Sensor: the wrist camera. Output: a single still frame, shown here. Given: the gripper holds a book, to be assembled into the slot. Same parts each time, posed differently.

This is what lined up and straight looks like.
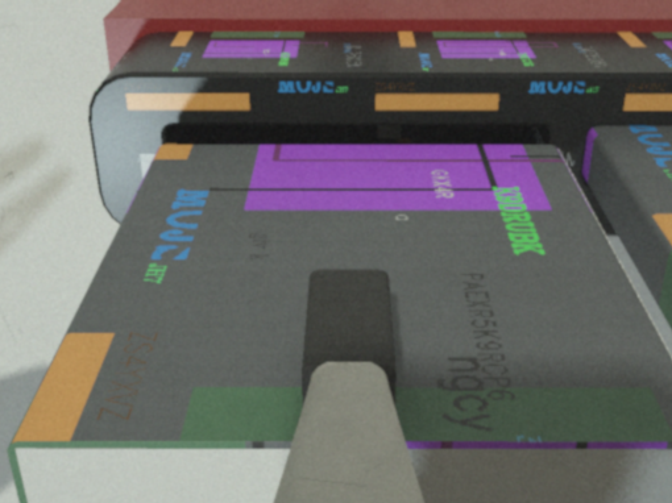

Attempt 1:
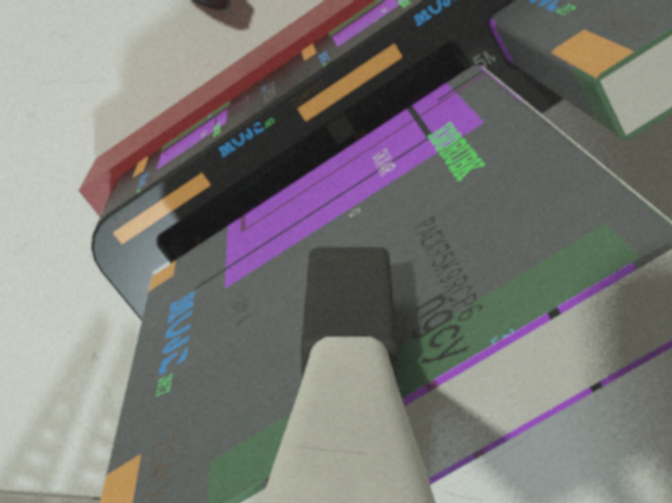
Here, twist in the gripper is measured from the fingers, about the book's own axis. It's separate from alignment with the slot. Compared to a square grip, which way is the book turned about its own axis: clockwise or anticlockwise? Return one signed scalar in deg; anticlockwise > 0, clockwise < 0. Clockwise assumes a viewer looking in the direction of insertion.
+32
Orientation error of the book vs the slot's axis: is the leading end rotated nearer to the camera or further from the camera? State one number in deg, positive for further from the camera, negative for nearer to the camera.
0
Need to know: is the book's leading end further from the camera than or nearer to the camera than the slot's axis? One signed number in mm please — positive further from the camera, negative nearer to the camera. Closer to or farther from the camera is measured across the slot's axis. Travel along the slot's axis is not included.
0.0
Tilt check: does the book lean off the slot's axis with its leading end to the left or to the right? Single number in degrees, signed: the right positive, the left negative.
0
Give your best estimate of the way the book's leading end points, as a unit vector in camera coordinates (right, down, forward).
[-0.09, -0.47, 0.88]

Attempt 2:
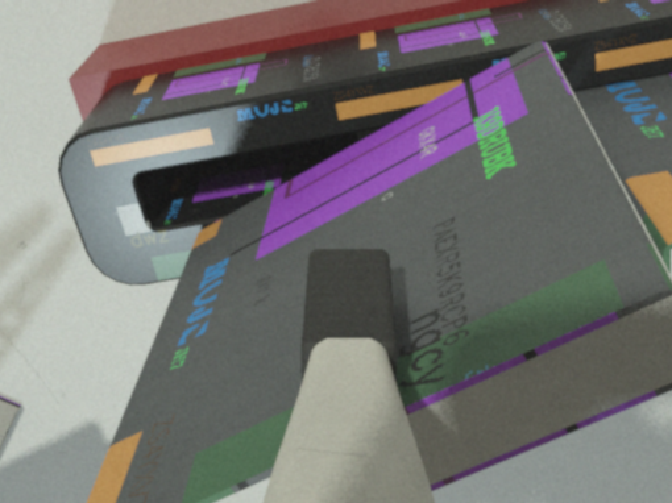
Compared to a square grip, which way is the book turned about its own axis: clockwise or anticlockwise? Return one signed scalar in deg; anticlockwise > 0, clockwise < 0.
+31
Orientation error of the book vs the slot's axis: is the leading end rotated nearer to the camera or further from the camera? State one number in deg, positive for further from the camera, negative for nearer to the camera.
0
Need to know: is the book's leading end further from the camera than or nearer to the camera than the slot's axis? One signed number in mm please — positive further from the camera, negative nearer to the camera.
-1.7
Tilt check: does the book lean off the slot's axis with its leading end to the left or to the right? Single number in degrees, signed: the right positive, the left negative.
+2
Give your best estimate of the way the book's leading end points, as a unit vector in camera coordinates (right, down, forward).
[0.04, -0.55, 0.83]

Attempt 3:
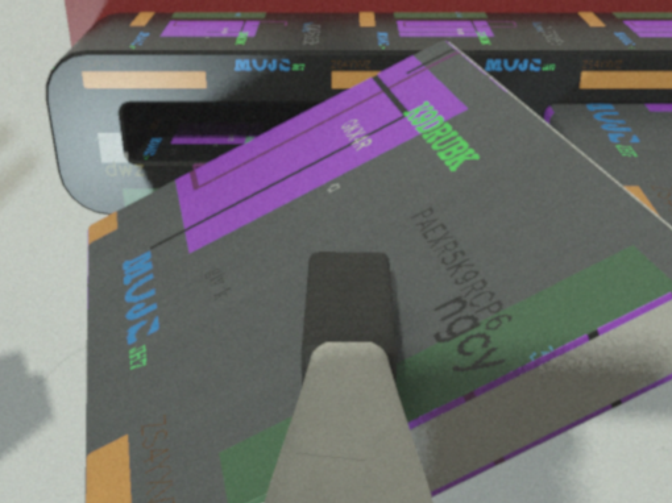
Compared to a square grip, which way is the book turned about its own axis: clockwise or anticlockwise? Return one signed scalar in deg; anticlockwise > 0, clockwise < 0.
+24
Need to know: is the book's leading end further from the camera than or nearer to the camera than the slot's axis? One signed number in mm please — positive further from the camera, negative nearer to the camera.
+1.6
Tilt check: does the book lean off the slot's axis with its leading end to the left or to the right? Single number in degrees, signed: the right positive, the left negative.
-12
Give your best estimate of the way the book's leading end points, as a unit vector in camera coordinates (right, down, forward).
[-0.22, -0.55, 0.81]
